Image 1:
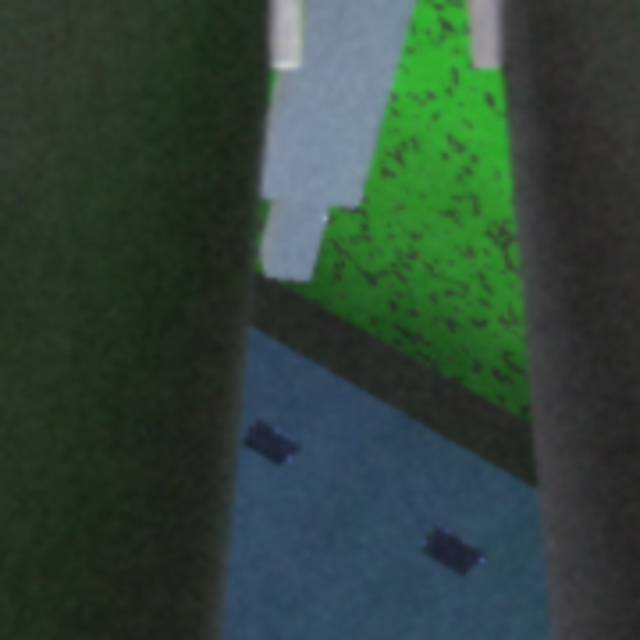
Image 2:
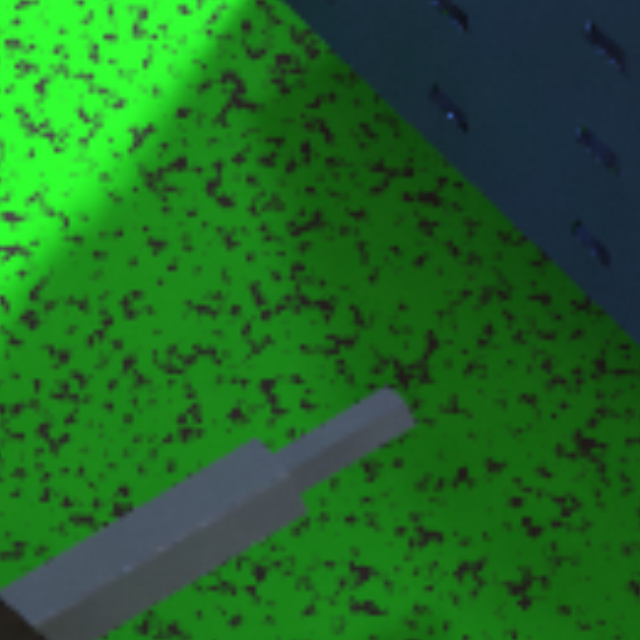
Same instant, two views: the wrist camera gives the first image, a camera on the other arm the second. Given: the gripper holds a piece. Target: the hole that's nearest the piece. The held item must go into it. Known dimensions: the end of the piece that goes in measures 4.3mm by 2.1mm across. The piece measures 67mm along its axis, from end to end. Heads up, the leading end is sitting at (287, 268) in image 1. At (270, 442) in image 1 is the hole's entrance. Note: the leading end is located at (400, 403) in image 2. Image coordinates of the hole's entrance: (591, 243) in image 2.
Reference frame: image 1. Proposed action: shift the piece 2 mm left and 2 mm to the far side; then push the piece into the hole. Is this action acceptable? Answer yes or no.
No. That move goes the wrong way. Swing the piece's tail end 10.0° left, pivoting on its leading end. Roll it 33.7° clockwise, as seen from its tail end. Move the piece 2 mm left and 2 mm to the near side. Then slide it straight in.
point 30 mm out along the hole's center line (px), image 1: (255, 207)
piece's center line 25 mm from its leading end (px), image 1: (342, 48)
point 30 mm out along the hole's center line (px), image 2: (302, 464)
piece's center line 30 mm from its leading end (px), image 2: (70, 601)
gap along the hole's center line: 20 mm
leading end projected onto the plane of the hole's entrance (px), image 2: (587, 260)
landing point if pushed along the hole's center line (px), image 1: (295, 417)
